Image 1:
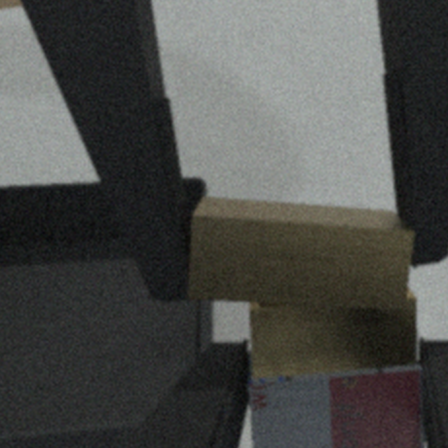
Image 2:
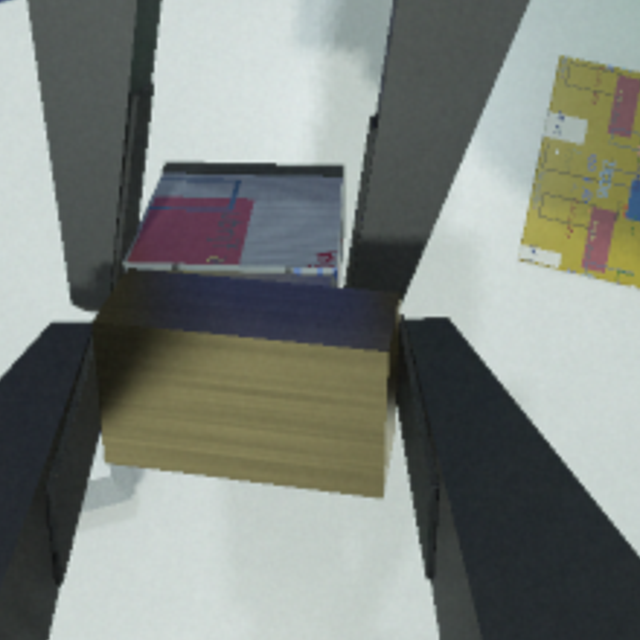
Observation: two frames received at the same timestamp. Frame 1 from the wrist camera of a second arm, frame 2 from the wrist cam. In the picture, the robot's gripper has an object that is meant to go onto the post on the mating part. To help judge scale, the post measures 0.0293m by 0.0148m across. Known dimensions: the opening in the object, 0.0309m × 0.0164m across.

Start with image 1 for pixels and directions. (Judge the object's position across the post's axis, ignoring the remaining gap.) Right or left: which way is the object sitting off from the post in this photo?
left
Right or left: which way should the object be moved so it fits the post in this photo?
right
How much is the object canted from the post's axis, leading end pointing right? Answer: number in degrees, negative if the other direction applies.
-7
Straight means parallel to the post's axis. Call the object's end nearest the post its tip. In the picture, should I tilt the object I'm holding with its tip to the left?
No
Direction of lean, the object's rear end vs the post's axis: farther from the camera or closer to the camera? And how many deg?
farther, 1°
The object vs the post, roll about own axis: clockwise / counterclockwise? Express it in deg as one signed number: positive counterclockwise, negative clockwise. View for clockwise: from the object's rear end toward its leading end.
0
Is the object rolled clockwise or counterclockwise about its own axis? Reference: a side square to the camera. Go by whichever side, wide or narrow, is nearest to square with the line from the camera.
counterclockwise
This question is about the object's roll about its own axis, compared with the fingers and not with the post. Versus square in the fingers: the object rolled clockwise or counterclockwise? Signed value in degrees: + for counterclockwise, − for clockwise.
0
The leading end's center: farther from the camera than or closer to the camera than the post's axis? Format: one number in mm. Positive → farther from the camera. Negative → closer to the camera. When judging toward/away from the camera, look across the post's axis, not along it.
-4.9
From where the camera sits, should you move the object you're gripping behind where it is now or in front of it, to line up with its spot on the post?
Behind
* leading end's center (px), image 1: [296, 288]
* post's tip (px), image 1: [330, 292]
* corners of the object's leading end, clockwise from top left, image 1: [198, 268], [384, 279], [405, 311], [187, 299]
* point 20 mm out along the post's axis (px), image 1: [325, 184]
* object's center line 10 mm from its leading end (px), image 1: [300, 232]
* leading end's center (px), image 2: [263, 348]
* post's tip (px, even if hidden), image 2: [218, 365]
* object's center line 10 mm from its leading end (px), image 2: [245, 393]
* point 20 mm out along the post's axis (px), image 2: [196, 462]
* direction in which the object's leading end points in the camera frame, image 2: [0.20, -0.38, 0.91]
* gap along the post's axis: 2.4 mm
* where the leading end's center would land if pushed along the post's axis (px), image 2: [264, 338]
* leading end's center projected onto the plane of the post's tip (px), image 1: [296, 301]
